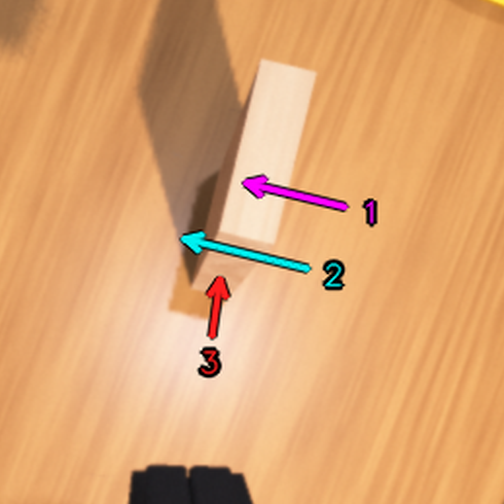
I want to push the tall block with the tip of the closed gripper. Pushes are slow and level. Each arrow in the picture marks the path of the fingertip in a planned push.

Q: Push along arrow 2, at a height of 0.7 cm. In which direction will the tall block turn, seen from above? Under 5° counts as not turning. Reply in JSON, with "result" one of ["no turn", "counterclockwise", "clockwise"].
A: {"result": "clockwise"}
